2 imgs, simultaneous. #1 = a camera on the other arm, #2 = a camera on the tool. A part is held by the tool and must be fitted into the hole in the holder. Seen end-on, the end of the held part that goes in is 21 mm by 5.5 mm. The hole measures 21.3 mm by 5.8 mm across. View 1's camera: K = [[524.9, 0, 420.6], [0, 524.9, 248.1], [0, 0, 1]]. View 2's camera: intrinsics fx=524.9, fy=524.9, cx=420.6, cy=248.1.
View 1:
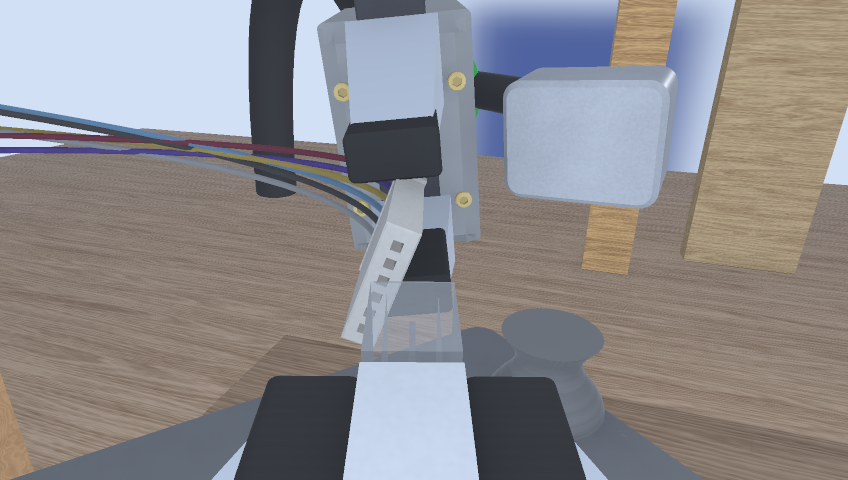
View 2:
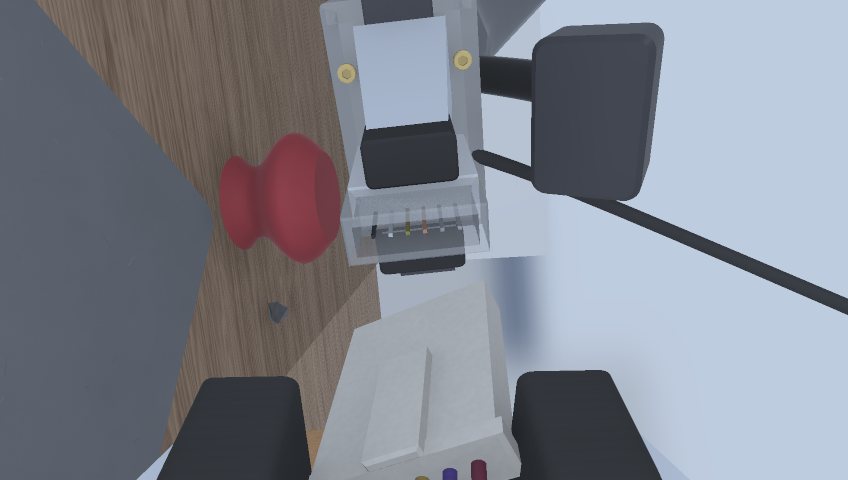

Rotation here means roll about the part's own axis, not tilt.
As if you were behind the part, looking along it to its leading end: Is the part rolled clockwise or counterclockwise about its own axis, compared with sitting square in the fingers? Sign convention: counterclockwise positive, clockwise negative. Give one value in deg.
27
